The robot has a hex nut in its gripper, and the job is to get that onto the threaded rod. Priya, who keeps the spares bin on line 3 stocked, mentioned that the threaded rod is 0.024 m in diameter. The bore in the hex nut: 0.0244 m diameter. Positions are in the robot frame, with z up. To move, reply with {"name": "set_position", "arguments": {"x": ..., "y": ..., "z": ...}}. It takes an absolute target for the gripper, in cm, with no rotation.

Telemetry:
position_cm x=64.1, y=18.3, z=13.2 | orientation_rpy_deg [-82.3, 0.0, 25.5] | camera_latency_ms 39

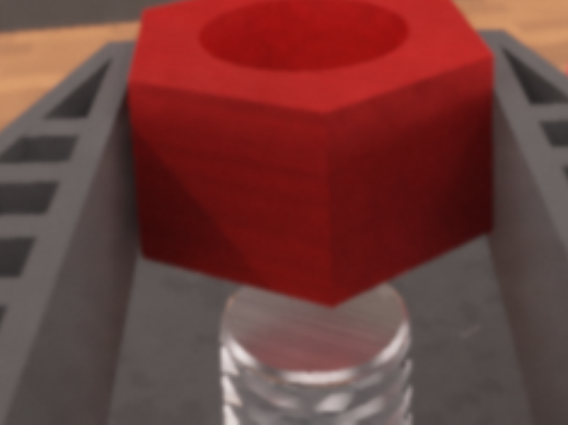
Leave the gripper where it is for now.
{"name": "set_position", "arguments": {"x": 64.1, "y": 18.3, "z": 13.2}}
